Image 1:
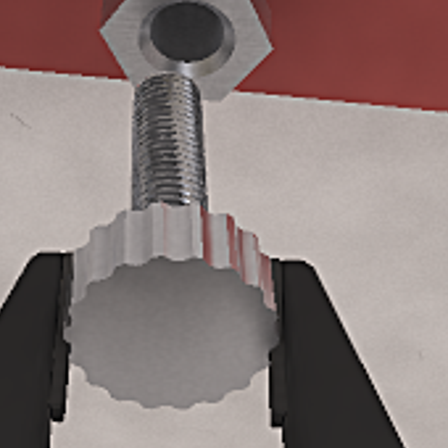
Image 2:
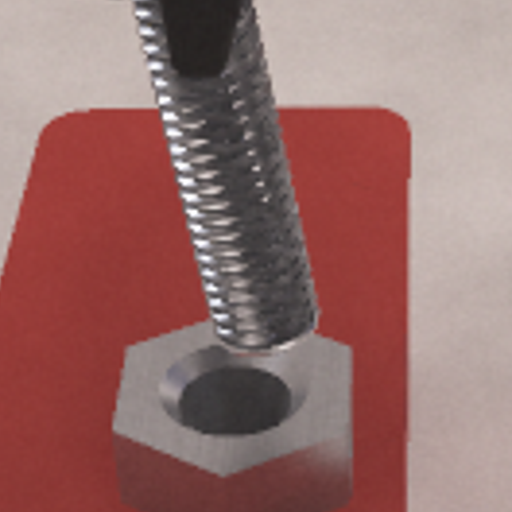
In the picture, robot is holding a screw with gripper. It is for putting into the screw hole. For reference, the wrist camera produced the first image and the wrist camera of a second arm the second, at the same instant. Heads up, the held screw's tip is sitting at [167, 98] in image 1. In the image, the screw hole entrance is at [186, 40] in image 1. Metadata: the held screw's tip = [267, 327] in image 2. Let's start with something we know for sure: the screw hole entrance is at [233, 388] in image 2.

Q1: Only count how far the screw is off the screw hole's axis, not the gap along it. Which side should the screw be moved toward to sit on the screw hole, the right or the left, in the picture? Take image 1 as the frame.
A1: right
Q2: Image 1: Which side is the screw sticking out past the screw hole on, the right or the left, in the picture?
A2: left
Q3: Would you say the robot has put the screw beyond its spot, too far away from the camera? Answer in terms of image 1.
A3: Yes
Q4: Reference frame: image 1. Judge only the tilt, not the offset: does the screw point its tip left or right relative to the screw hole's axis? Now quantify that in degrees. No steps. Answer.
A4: 2 degrees left
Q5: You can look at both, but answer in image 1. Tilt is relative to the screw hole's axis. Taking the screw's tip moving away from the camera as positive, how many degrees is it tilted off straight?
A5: 8°
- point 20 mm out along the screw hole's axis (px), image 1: [184, 132]
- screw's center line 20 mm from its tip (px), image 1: [168, 182]
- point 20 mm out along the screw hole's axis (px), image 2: [221, 213]
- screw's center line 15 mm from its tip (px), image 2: [235, 188]
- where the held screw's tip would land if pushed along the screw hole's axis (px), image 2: [272, 403]
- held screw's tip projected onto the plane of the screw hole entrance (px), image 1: [168, 58]
